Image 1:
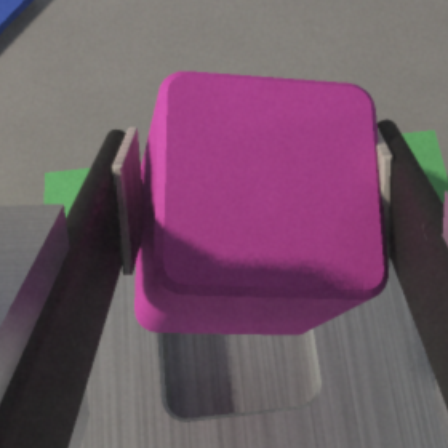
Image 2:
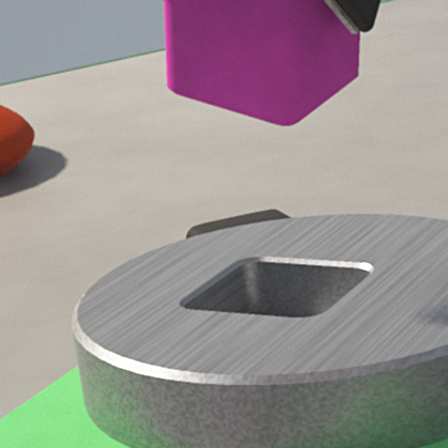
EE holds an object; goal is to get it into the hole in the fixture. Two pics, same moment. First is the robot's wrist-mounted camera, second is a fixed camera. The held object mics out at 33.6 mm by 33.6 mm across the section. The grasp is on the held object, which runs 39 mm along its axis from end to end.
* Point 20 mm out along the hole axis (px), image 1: x=232, y=309
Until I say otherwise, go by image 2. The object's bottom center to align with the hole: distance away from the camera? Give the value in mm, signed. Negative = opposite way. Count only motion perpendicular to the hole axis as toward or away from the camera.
-3
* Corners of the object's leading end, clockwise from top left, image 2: x=167, y=91, x=242, y=43, x=358, y=76, x=289, y=128
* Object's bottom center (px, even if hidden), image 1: x=225, y=244
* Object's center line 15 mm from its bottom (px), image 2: x=265, y=23
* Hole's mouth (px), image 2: x=278, y=285
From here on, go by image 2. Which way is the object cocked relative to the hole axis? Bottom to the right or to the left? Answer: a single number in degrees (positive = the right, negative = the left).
-5.7
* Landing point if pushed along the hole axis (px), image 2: x=286, y=280
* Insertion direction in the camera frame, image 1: [0.05, 0.50, 0.87]
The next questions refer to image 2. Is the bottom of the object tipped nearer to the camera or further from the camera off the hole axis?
Further
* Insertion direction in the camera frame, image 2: [0.04, 0.93, 0.36]
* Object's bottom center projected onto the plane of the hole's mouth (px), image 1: x=234, y=320
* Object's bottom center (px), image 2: x=264, y=83
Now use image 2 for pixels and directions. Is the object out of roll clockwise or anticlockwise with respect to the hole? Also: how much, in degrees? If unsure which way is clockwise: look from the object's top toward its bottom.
Clockwise, 4.9°
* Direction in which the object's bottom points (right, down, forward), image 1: [-0.17, 0.35, 0.92]
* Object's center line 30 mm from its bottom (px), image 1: x=259, y=198
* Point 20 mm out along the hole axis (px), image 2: x=269, y=204
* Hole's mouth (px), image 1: x=235, y=335
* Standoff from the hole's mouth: 48 mm
